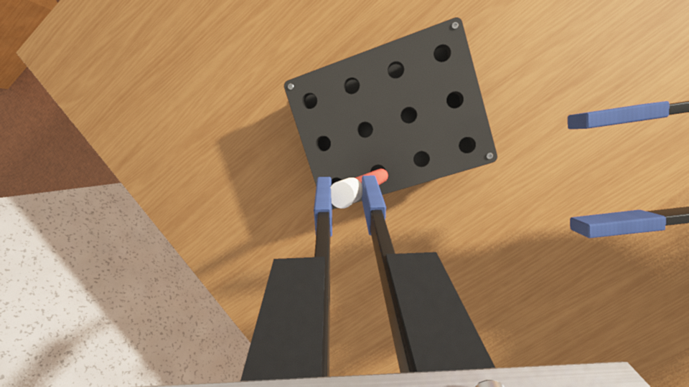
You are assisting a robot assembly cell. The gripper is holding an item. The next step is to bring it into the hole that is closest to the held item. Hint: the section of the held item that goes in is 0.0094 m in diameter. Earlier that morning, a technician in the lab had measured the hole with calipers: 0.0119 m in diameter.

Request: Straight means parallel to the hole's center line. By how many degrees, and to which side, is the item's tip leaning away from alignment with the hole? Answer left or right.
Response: 10 degrees, right

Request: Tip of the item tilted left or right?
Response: Right

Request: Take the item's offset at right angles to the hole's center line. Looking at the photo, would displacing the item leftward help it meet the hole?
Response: Yes

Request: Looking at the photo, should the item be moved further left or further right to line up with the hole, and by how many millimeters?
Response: Further left, 2.6 mm

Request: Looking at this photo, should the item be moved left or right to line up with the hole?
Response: It should be moved left.
